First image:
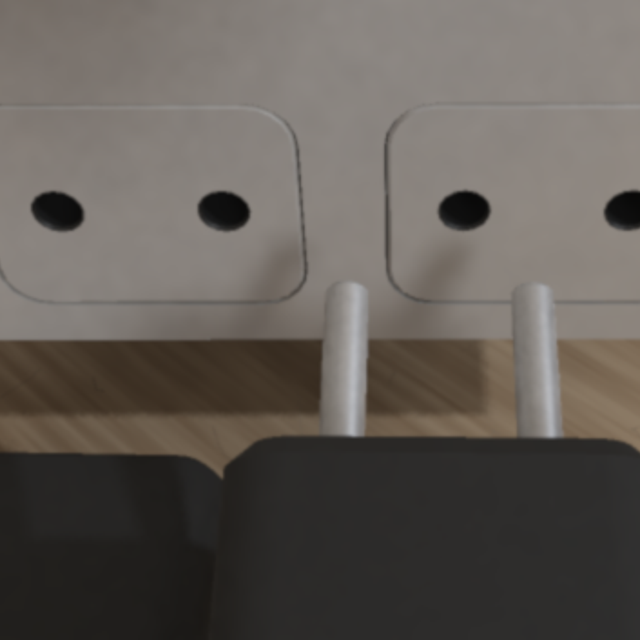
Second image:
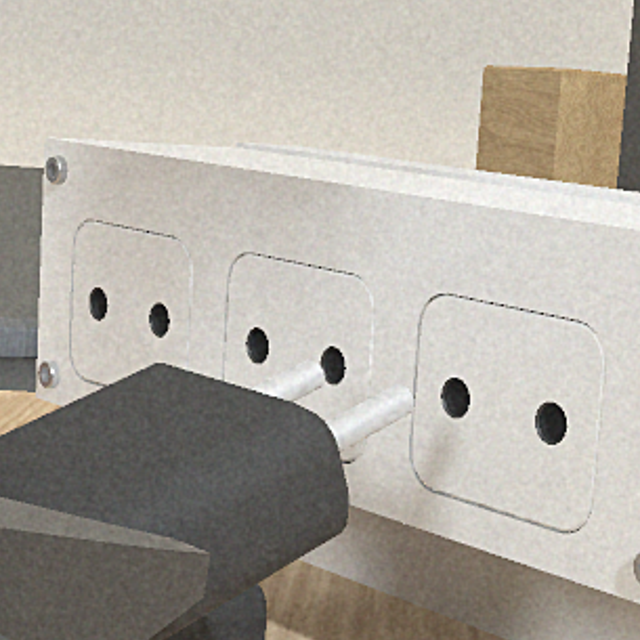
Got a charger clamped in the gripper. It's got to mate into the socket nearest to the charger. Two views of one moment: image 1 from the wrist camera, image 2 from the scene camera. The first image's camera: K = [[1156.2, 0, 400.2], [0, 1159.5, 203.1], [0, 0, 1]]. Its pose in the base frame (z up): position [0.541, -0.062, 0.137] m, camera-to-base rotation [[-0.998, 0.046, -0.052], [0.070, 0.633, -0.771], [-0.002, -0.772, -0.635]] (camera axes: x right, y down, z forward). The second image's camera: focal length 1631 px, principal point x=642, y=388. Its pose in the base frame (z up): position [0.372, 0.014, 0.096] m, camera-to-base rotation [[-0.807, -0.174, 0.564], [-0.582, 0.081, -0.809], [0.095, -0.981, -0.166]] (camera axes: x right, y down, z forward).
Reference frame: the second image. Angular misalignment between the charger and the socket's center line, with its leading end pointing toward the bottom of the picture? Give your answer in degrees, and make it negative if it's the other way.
-19
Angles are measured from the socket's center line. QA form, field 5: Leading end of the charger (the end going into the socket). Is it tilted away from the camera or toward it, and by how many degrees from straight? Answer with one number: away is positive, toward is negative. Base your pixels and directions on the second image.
-6°
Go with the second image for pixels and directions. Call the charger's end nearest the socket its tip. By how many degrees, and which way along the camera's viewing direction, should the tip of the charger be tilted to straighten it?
6° away from the camera
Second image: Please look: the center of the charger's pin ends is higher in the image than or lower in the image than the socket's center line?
higher
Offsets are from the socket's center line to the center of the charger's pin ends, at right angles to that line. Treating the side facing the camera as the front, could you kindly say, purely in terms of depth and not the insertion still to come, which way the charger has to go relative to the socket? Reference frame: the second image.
Toward the front
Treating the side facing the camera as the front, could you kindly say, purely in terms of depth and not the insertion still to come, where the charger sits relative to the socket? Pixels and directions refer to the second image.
Behind it
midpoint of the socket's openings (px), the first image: x=547, y=210
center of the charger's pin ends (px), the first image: x=439, y=288
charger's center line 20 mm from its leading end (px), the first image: x=441, y=480
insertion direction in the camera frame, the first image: [0.00, -0.64, 0.77]
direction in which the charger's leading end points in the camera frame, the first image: [0.01, -0.86, 0.51]
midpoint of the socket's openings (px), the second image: x=501, y=410
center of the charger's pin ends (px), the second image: x=360, y=384
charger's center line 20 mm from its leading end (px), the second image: x=245, y=445
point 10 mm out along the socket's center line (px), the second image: x=450, y=416
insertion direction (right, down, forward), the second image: [0.64, -0.07, 0.77]
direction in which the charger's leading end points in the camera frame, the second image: [0.64, -0.40, 0.66]
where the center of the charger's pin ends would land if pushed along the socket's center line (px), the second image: x=441, y=377
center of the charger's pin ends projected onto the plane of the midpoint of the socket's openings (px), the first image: x=435, y=194
